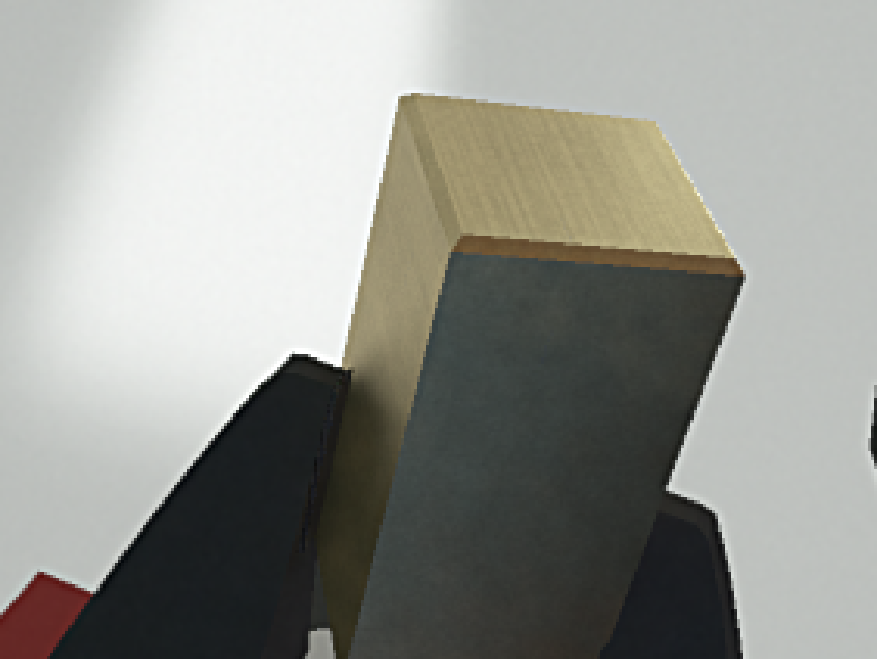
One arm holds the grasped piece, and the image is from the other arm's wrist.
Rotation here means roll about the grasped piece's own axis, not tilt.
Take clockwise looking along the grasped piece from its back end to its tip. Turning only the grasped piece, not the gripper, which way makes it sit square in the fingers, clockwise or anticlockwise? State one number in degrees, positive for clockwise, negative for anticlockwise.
-30
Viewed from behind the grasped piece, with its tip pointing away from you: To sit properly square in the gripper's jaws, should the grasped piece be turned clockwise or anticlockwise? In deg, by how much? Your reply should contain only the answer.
Anticlockwise, 30°
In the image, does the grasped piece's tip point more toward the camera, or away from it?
Toward
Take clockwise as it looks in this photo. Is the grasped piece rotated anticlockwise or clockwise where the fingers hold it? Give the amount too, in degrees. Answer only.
Anticlockwise, 30°
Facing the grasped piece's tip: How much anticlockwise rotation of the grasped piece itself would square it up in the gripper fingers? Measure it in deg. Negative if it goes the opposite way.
-30
